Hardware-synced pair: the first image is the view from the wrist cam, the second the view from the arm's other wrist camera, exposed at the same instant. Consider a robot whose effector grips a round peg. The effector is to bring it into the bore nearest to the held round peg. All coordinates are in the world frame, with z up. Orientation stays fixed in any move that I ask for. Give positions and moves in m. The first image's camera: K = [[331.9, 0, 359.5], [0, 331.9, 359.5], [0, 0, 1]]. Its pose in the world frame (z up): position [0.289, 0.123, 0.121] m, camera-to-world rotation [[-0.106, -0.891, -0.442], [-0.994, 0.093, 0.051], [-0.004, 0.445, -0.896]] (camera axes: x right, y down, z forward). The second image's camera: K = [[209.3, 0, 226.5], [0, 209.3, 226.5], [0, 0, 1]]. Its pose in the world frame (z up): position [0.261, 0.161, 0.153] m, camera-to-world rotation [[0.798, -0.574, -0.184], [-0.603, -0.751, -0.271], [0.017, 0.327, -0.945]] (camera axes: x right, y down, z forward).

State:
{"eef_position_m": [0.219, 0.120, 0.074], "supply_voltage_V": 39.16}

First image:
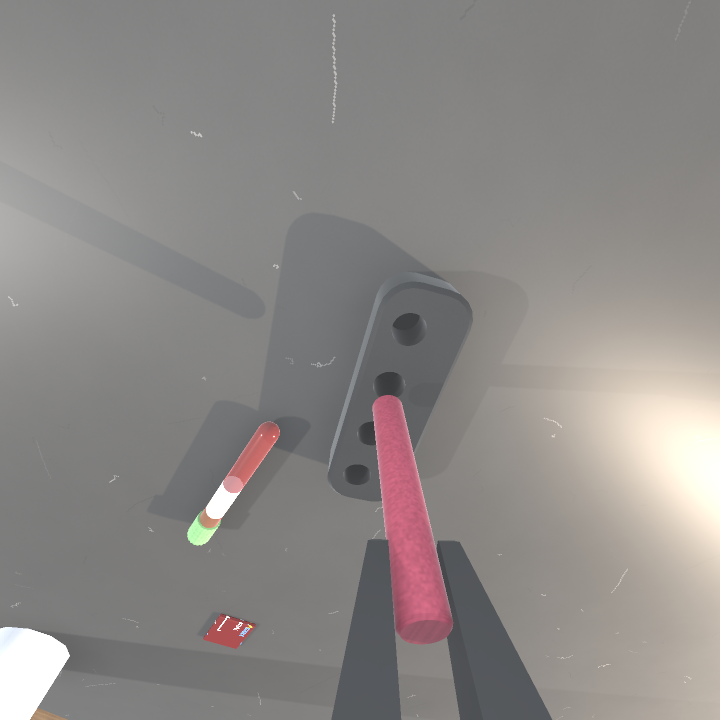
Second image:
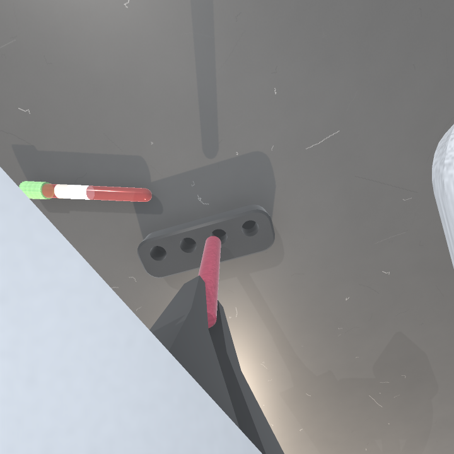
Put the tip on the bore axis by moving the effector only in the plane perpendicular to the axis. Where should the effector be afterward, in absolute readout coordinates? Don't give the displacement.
[0.222, 0.118, 0.074]

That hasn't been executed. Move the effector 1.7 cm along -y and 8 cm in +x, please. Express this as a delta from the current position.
[0.080, -0.017, 0.000]
